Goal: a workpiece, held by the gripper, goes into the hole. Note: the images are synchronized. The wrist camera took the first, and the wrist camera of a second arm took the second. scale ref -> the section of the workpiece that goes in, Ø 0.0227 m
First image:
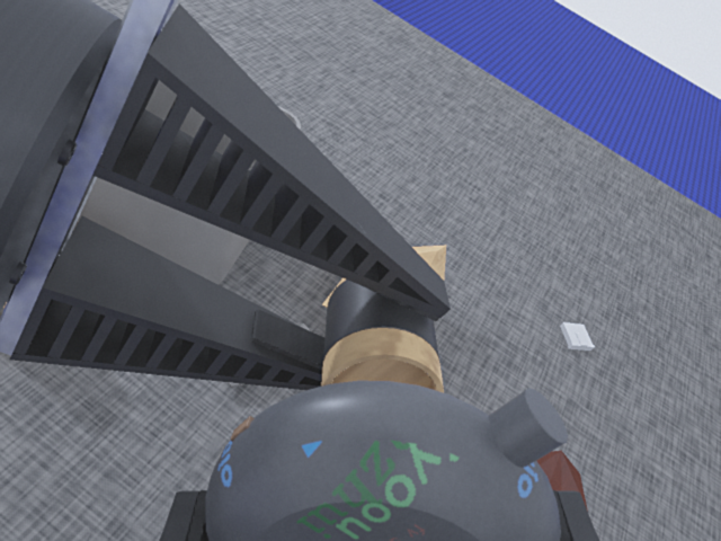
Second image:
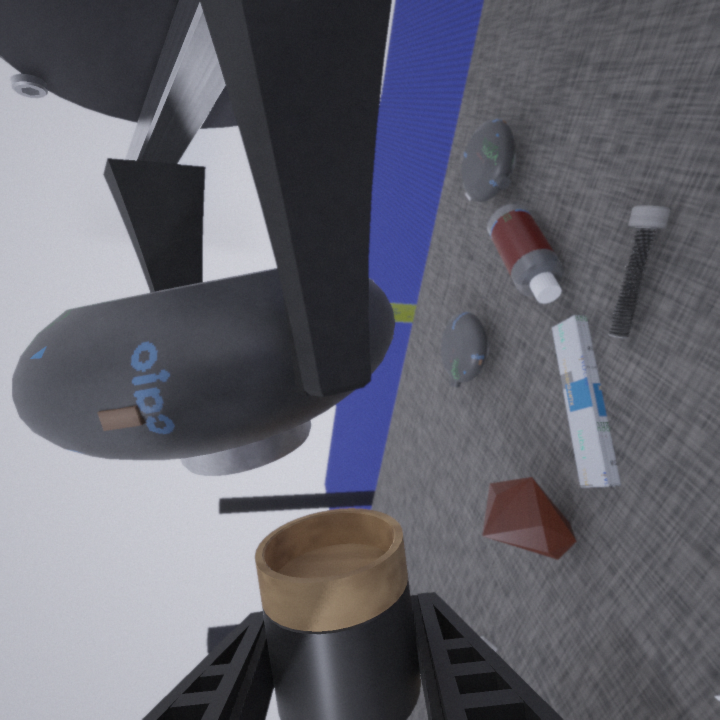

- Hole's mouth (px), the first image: (382,397)
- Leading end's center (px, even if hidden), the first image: (384,445)
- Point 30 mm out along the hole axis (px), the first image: (386,517)
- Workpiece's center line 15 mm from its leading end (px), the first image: (379,512)
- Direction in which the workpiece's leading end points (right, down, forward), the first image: [0.09, -0.49, 0.86]
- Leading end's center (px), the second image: (249,444)
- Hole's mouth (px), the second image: (329,539)
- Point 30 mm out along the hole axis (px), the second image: (308,390)
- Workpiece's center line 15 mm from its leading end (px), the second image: (227,363)
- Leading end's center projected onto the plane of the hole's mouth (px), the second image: (267,567)
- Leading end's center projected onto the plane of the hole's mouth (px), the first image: (381,358)
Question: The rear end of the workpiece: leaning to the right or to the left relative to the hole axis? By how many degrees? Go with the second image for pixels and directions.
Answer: 5° left
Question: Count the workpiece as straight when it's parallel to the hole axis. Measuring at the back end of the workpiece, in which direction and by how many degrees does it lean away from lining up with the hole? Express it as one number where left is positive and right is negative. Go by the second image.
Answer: +5°
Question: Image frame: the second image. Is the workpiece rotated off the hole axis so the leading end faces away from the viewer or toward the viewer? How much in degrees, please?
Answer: 8° away
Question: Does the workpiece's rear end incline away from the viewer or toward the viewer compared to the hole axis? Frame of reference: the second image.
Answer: Toward
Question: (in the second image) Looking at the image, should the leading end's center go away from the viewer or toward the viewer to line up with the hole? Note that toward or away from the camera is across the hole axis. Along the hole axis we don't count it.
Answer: Away
